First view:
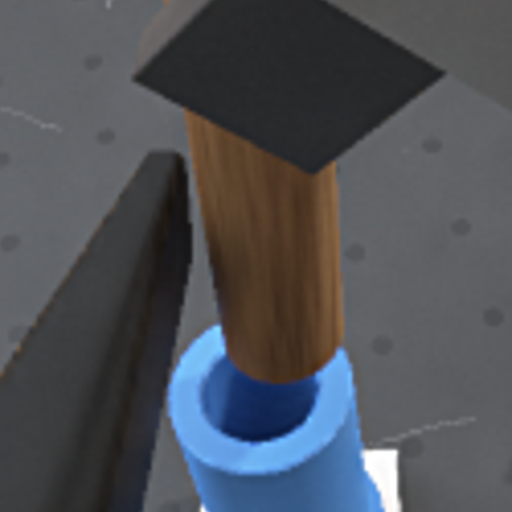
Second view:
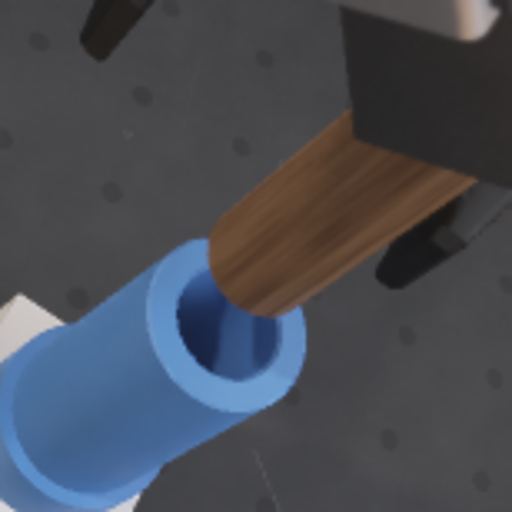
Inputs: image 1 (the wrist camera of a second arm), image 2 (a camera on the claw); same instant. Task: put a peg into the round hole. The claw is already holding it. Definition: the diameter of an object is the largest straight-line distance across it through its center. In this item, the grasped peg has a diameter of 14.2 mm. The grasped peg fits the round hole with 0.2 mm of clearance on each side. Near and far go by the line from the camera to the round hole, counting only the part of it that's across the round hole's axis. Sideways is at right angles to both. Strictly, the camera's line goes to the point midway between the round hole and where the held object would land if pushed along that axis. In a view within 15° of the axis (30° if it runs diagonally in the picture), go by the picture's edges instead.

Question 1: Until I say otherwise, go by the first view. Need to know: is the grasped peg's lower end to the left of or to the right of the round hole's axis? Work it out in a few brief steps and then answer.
Tip at (284,338), round hole at (260,388)
Gap along the axis ≈ 12.3 mm
Pushed straight in, it lands at (294,389)
Its miss has a component of 33.0 px right
Scale that way ≈ 8.02 px/mm
Offset = 33.0 / 8.02 = 4.1 mm
=> Right
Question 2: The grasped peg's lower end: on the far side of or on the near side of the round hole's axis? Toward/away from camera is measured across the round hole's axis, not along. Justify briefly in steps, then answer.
The first view: tip at (284,338), round hole at (260,388)
The second view: tip at (254,265), round hole at (230,321)
Let g be the gap along the axis, d the offset away from the first view's camera, and s the offset to the right in the first view
s ≈ 4.1 mm
In the first view it looks 4.9 mm out along the axis: 0.5 g + 0.86 d - 0.02 s = 4.9
In the second view it looks 6.0 mm out along the axis: 0.58 g - 0.64 d - 0.5 s = 6.0
Solving: g = 12.3 mm, d = -1.4 mm
=> Near side
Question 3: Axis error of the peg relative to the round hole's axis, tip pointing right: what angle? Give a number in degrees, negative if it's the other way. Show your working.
Tip at (284,338)
30 mm back along its center line: (266,176)
If it were straight, that would be at (251,184)
The difference has a component of 16.8 px right
At about 9.91 px/mm, that's 16.8 / 9.91 = 1.7 mm
Its rear end leans asin(1.7 / 30) = 3° that way, so its tip points left
=> -3
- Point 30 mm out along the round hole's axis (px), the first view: (226,252)
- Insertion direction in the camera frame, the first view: [0.01, 0.60, 0.80]
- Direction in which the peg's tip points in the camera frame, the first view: [-0.04, 0.63, 0.77]
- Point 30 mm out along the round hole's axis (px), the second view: (361,236)
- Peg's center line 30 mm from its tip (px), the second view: (381,167)
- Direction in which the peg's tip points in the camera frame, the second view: [-0.53, 0.45, 0.72]
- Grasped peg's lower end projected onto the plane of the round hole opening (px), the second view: (204,299)
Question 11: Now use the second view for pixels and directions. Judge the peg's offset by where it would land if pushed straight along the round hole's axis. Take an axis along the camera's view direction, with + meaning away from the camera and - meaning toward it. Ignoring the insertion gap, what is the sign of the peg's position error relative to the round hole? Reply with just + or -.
-
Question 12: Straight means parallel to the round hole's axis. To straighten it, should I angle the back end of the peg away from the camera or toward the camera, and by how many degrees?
Away from the camera, 3 degrees
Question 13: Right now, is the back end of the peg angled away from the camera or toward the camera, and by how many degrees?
Toward the camera, 3 degrees
